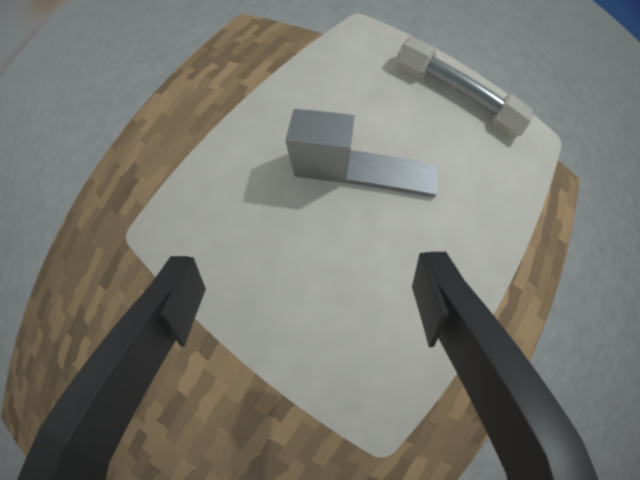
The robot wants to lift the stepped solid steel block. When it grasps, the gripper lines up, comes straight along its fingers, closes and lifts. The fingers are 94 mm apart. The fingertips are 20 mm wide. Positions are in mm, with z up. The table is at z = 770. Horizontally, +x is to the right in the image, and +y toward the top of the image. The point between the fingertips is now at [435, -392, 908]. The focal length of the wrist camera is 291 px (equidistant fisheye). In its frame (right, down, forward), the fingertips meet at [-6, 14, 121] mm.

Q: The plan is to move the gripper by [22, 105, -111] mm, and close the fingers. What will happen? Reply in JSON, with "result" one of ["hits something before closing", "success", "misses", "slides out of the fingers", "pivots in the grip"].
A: {"result": "slides out of the fingers"}

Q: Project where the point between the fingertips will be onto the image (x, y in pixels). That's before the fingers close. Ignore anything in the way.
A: [341, 169]
